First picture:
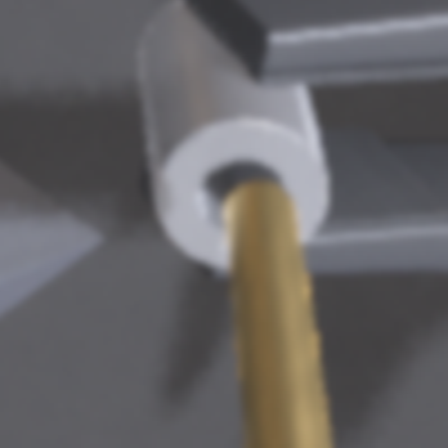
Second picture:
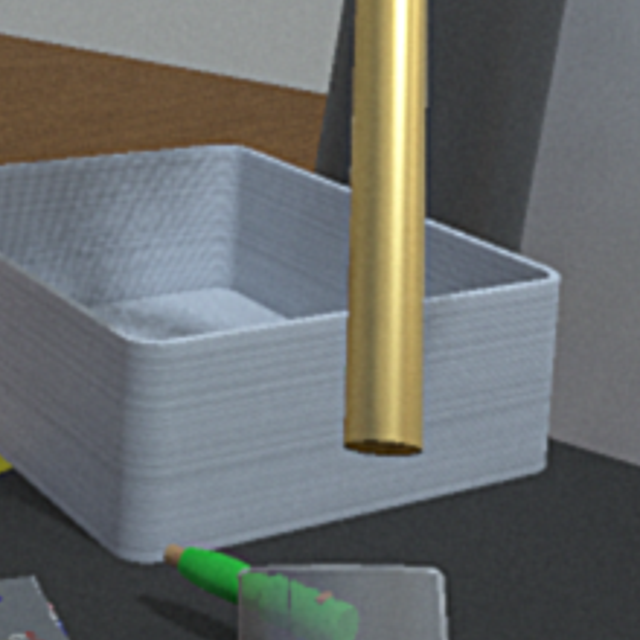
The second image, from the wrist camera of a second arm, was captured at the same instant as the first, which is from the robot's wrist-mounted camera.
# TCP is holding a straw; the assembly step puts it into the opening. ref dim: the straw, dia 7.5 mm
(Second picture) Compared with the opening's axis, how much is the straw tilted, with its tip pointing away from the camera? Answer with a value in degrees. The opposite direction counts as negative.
-5
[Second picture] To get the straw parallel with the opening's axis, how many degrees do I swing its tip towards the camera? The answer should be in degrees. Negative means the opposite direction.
-5
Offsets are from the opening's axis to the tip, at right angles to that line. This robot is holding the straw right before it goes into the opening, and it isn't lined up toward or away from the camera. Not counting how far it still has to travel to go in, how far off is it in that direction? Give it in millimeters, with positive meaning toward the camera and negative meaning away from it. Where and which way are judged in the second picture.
-0.8 mm
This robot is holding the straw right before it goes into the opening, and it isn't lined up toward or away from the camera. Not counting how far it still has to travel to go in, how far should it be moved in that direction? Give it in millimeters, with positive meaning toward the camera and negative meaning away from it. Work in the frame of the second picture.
+0.8 mm
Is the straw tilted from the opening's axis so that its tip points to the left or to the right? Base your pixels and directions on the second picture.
left
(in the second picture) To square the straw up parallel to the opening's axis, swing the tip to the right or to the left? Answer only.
right
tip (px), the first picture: [260, 213]
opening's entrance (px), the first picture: [242, 197]
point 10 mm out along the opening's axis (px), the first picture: [251, 246]
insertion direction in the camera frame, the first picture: [-0.02, -0.45, 0.89]
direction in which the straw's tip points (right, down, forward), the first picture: [0.03, -0.36, 0.93]
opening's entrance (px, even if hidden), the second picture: [339, 570]
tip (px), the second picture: [382, 448]
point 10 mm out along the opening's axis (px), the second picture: [334, 458]
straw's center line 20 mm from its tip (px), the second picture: [386, 245]
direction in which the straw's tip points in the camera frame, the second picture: [-0.09, 0.89, -0.45]
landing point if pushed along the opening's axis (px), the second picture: [389, 571]
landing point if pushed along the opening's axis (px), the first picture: [250, 160]
